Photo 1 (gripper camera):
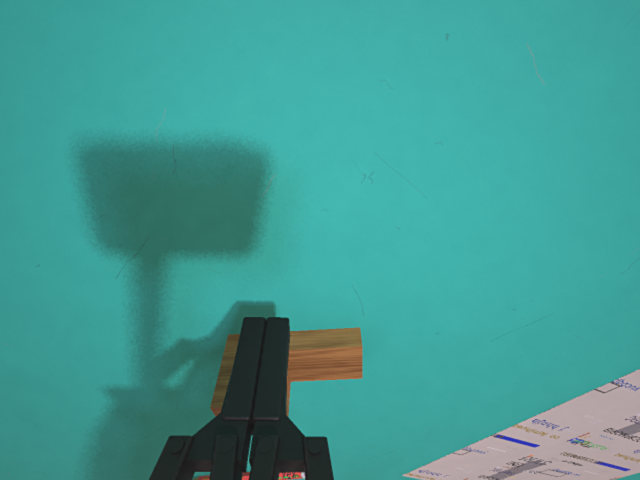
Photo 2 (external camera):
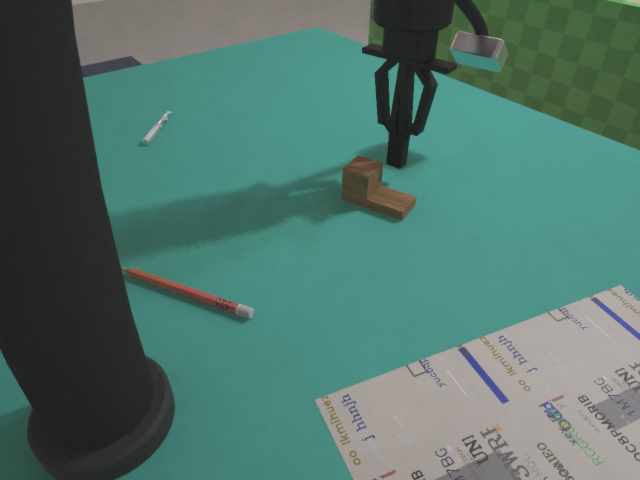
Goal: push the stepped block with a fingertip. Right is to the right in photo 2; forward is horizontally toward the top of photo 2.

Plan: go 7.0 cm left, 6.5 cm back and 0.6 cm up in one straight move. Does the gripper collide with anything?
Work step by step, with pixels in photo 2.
Path of the gripper's tip: (396, 164) to (336, 191)
Height above the table: 2.2 cm to 2.8 cm
After 2.8 cm, a finger hits the stepped block at (383, 163).
Answer: Yes.
